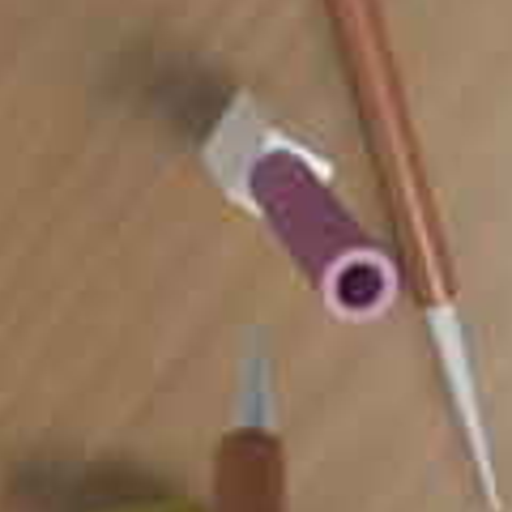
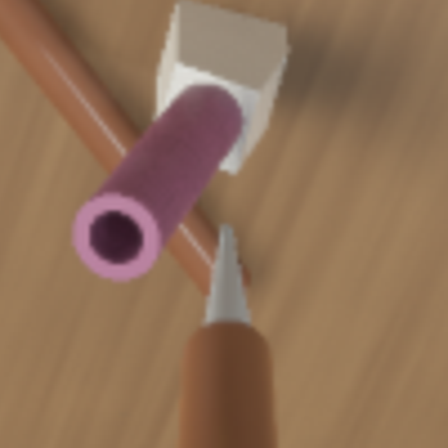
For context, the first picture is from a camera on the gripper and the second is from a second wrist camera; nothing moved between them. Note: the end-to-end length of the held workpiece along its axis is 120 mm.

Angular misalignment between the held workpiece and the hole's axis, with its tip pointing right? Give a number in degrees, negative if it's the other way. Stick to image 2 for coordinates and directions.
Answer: -12
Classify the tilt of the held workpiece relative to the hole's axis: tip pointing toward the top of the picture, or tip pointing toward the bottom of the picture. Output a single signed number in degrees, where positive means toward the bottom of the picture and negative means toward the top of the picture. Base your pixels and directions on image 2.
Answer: 3
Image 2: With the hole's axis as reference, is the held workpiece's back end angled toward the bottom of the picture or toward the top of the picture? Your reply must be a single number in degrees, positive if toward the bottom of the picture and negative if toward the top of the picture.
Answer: -3
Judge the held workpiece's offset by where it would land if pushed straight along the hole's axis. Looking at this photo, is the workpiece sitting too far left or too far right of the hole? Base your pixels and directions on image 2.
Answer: It's sitting too far right.
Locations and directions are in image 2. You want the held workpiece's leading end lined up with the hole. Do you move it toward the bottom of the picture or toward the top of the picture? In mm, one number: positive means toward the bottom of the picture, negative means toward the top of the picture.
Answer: 7
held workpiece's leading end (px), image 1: (254, 328)
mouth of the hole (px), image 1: (359, 286)
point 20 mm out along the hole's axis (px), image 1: (396, 333)
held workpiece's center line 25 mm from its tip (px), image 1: (252, 394)
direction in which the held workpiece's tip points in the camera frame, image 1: [0.01, -0.47, 0.88]
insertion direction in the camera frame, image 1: [-0.21, -0.48, 0.85]
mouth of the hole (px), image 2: (116, 237)
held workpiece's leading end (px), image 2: (226, 229)
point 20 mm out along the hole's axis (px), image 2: (73, 293)
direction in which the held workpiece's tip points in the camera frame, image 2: [0.00, -0.43, 0.90]
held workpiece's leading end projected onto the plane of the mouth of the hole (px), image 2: (246, 198)
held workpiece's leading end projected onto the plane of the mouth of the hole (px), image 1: (238, 300)
